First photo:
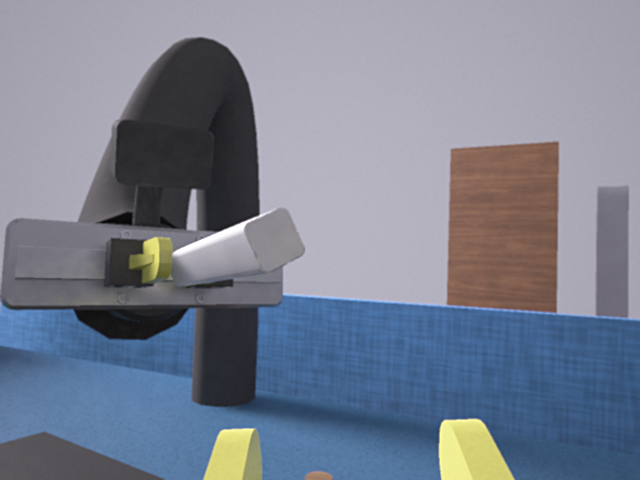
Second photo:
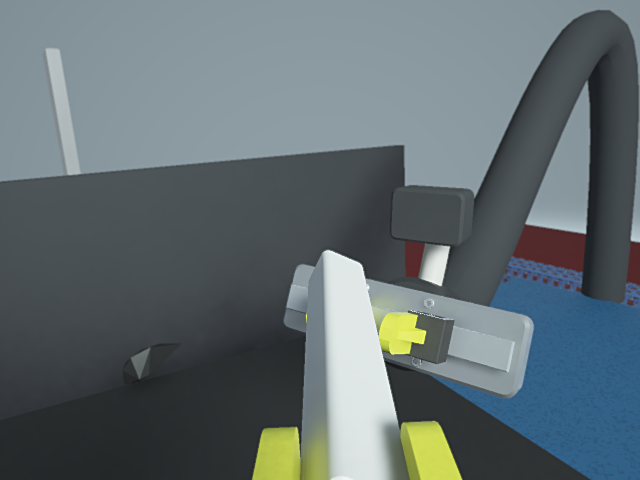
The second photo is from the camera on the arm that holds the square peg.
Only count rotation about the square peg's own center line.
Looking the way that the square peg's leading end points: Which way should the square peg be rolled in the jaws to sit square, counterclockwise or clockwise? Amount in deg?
Counterclockwise, 27.3°

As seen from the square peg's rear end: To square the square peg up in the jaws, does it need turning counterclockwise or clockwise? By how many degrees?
Counterclockwise, 27.3°

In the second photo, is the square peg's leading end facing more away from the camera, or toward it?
Away

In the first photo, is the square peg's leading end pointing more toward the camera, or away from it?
Toward
